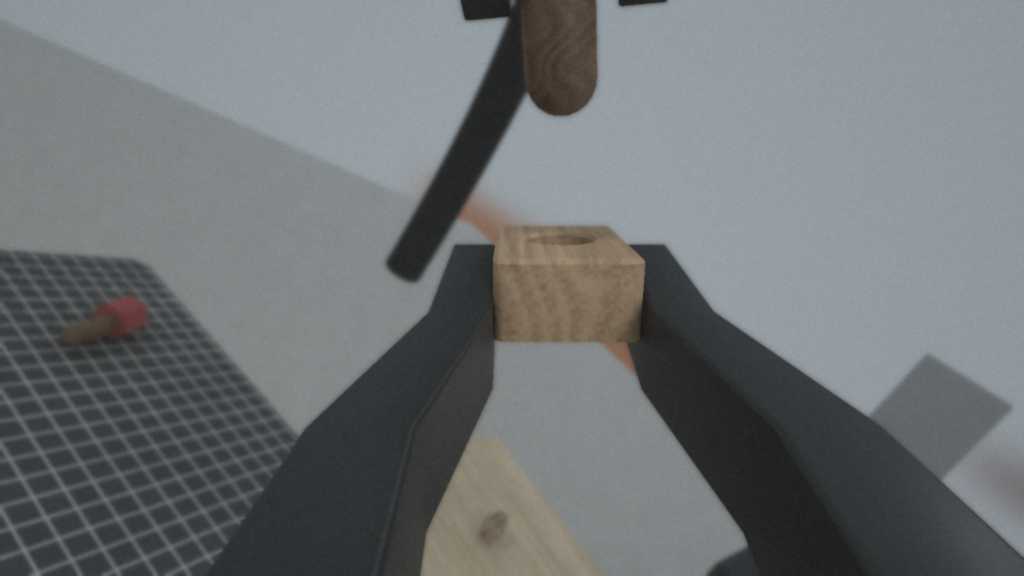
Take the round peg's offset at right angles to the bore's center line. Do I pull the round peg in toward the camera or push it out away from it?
Push it out away from the camera, 3.1 mm.
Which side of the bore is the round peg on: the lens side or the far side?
the lens side
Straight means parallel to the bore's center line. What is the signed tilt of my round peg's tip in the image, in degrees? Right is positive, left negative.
4°
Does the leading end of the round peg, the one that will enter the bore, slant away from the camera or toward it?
away
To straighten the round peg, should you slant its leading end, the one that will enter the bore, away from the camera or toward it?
toward
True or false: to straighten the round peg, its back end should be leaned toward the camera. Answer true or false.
false
